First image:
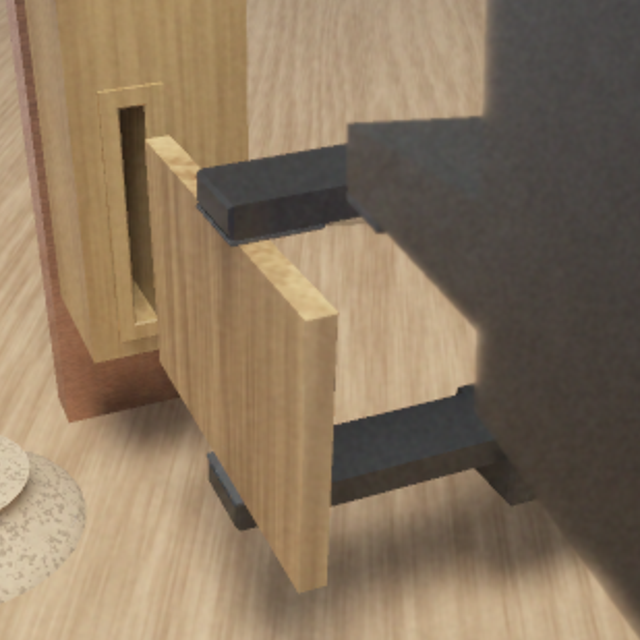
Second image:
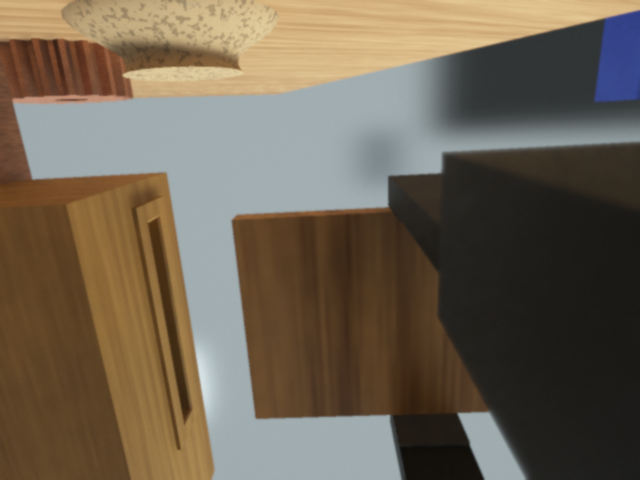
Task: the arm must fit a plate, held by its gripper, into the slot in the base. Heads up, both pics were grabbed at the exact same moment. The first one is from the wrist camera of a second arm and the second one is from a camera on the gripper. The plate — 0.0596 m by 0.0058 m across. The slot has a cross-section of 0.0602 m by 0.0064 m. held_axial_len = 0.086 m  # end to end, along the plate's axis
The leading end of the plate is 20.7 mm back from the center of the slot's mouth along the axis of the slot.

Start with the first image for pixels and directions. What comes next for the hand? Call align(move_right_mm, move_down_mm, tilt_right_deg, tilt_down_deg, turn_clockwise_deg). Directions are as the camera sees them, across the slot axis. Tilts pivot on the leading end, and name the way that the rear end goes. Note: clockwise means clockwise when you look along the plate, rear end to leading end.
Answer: align(0.2, 0.0, 0, 0, 0)
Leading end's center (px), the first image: (164, 255)
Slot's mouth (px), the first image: (140, 221)
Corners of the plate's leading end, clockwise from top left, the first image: (144, 139), (169, 135), (181, 356), (159, 361)
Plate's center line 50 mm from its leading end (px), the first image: (240, 359)
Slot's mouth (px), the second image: (172, 325)
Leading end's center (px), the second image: (246, 322)
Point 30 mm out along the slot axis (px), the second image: (279, 321)
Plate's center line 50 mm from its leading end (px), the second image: (428, 314)
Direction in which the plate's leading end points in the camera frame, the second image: [-1.00, 0.05, 0.04]
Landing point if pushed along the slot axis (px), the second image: (172, 324)
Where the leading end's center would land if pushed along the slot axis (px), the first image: (139, 221)
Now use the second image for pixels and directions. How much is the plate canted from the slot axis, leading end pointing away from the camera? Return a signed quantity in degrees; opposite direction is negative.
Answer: 0.0
